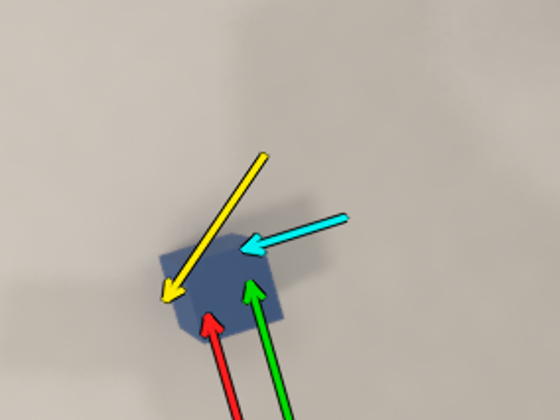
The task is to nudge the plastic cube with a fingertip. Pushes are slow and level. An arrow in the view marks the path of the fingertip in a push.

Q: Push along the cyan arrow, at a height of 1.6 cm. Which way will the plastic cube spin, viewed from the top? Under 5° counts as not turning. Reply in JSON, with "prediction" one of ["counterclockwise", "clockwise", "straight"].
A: {"prediction": "counterclockwise"}
